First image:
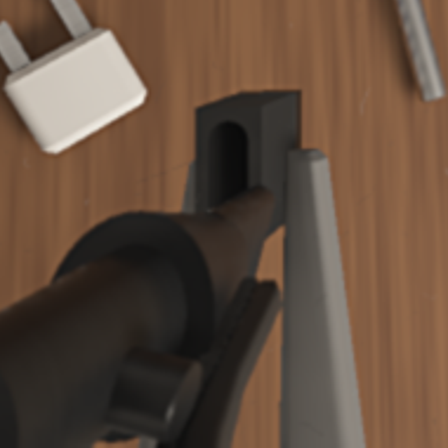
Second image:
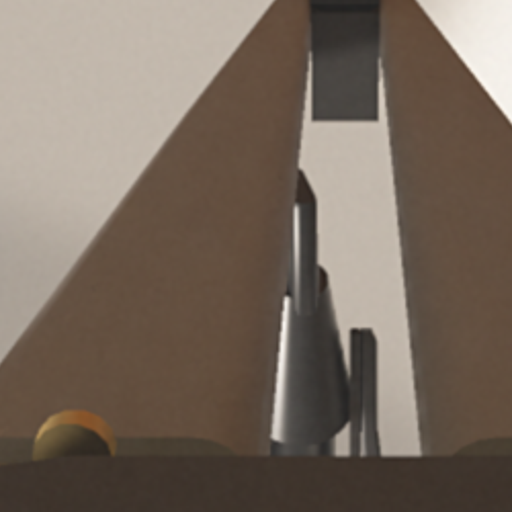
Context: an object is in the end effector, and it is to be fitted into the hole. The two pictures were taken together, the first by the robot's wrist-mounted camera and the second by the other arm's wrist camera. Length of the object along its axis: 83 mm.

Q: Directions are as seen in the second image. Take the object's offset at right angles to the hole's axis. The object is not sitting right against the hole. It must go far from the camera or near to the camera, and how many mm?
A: Far from the camera, by 7 mm.
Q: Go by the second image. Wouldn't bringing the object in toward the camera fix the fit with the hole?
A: No
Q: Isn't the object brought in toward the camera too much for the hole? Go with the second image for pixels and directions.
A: Yes
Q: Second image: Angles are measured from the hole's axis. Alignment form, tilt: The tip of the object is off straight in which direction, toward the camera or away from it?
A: The tip is off straight by 1.9° toward the camera.
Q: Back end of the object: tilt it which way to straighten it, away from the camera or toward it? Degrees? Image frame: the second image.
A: Toward the camera, 1.9°
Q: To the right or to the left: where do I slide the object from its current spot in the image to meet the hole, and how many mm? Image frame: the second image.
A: To the right, 10 mm
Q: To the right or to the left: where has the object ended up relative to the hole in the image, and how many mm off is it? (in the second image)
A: To the left, 10 mm
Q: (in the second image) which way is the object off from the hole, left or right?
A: left
